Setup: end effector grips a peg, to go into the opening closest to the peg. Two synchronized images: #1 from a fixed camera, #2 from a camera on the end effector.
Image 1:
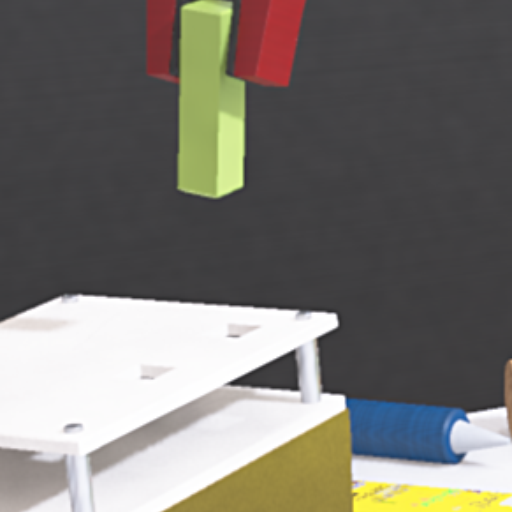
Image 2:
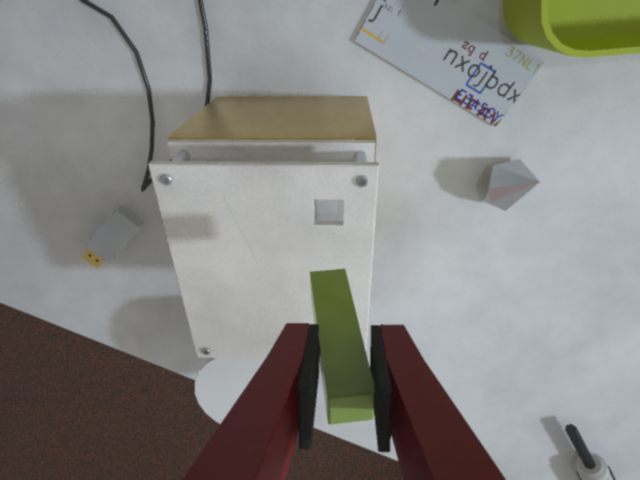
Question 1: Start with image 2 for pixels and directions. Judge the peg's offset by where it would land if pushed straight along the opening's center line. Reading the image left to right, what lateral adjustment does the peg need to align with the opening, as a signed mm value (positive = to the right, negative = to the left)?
-1 mm
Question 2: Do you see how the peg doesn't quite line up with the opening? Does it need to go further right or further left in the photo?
It needs to go further left.
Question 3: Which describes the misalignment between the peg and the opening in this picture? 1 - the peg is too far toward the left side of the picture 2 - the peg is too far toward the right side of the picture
2
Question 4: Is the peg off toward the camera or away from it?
away
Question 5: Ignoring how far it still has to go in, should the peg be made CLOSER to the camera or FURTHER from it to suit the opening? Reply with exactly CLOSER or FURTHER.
CLOSER
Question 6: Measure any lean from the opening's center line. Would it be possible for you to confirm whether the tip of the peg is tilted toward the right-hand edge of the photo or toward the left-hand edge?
It is tilted toward the left-hand edge.
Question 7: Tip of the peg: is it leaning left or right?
Left.
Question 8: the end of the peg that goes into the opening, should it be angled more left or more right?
right
